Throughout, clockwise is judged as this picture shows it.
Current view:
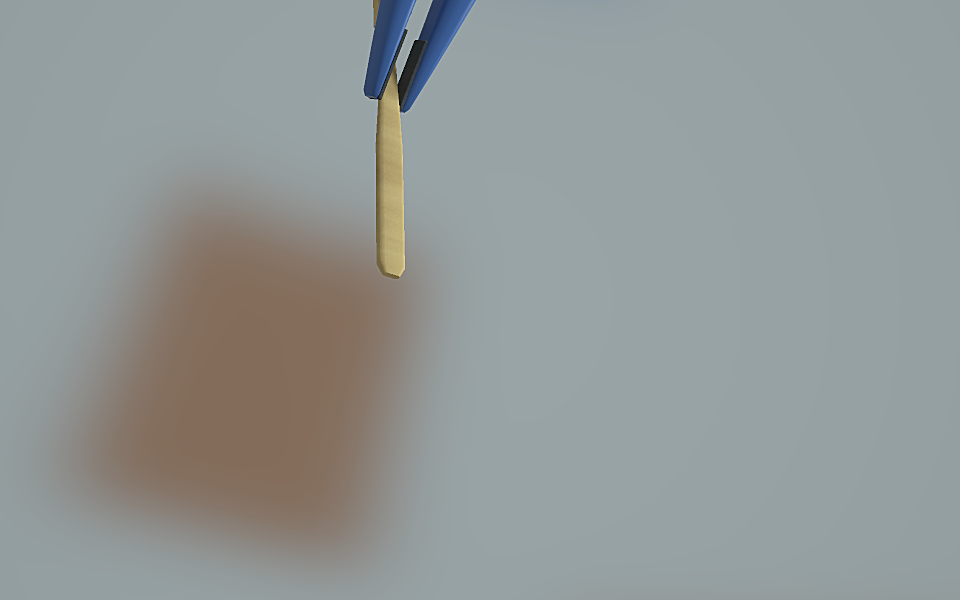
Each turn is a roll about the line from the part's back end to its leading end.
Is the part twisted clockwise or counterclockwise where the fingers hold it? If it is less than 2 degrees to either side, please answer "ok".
Counterclockwise

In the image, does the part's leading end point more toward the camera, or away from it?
Toward
